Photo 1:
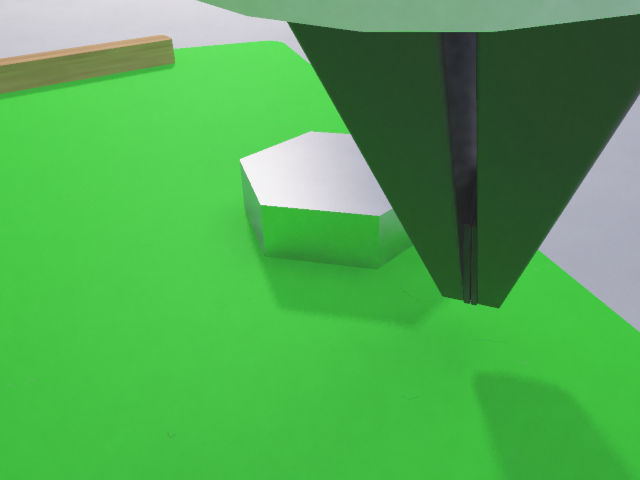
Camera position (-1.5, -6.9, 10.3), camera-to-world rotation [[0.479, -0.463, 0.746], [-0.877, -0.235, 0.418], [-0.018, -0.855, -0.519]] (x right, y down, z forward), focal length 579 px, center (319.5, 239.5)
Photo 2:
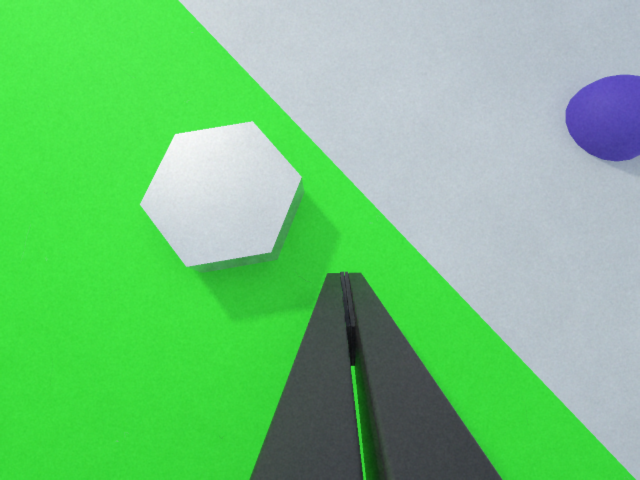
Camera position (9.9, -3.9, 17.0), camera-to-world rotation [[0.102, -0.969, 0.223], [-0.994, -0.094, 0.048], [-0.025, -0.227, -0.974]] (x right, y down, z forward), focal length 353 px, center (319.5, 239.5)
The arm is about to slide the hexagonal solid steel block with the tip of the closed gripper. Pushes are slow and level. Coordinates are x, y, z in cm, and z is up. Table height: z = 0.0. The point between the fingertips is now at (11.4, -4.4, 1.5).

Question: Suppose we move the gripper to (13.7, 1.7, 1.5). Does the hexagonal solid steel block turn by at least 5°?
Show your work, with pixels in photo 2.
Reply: The push goes from (344, 287) to (216, 226).
In photo 2, it goes mostly left.
The center of mass is at (227, 197). Projected to the push's height, it's at (224, 194).
The push's line passes below the center of mass.
Pushing left, below the center of mass, turns it clockwise.
Answer: Yes
